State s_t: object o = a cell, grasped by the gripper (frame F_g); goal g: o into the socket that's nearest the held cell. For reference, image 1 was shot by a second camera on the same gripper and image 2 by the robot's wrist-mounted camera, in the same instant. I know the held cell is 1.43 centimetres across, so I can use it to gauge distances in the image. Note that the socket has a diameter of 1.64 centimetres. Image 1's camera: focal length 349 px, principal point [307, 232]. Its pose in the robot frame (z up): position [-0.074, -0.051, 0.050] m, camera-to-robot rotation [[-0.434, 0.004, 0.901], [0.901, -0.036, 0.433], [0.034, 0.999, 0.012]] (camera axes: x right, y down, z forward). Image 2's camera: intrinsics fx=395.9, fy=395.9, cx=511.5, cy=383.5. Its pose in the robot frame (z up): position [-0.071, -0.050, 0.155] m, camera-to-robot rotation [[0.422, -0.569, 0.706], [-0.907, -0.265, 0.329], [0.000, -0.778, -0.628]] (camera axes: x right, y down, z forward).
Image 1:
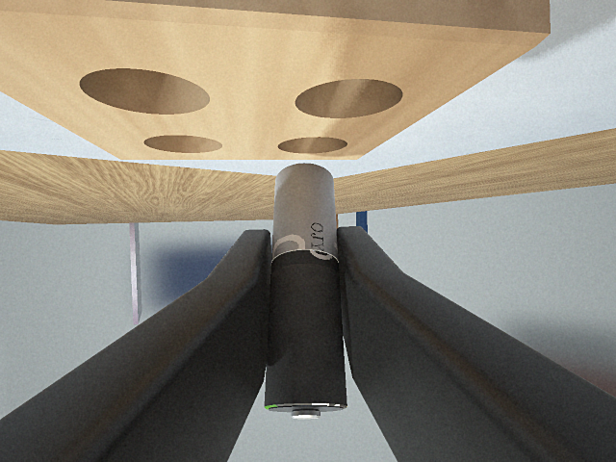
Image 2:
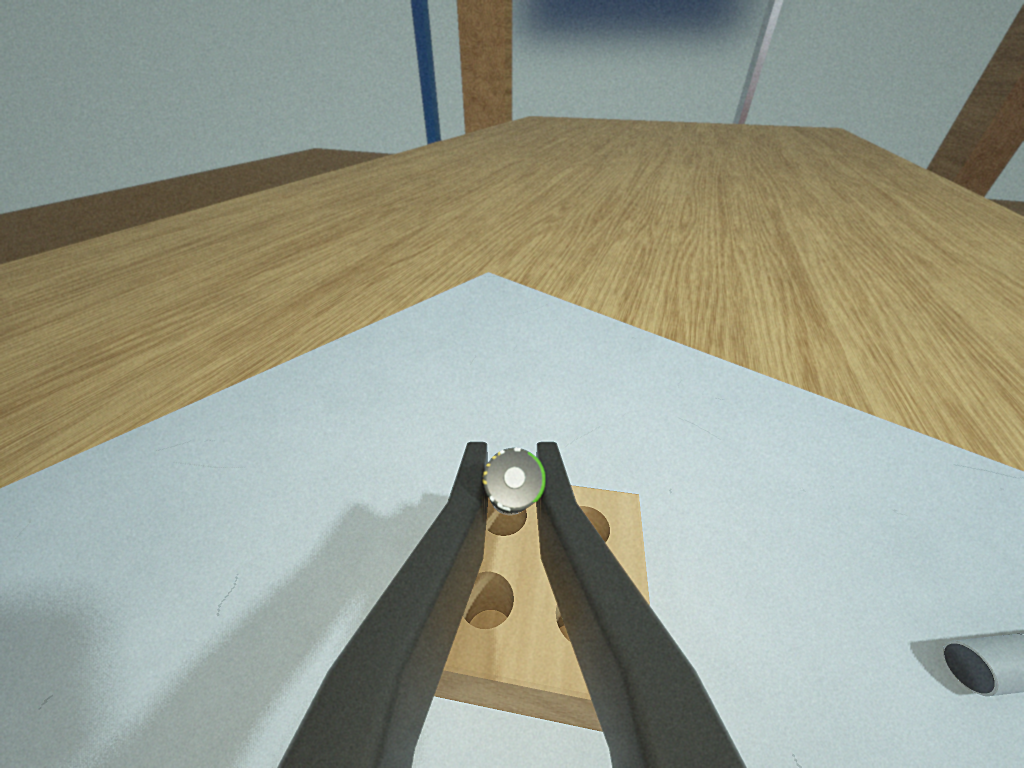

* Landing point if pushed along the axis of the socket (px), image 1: [303, 149]

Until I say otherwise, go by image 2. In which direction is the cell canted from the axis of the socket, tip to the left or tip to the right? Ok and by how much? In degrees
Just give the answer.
Left, 0.8°

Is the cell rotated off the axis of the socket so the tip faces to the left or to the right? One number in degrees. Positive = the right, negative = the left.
-0.8
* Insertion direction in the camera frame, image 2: [0.00, 0.78, 0.63]
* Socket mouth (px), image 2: [503, 514]
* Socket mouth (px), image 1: [312, 146]
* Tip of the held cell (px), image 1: [304, 181]
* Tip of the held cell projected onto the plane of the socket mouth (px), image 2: [509, 507]
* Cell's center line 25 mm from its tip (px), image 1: [305, 275]

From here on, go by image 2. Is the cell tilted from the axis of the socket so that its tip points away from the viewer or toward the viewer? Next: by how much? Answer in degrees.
Away, 31.6°

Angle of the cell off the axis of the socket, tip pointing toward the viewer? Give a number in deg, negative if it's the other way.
-31.6
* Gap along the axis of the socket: 7.9 mm

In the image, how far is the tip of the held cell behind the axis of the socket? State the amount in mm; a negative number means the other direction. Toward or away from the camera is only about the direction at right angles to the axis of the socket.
3.0
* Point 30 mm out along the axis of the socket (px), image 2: [502, 458]
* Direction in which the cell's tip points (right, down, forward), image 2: [-0.03, 0.33, 0.94]
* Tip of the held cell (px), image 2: [509, 493]

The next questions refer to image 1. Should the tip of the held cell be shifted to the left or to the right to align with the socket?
Right
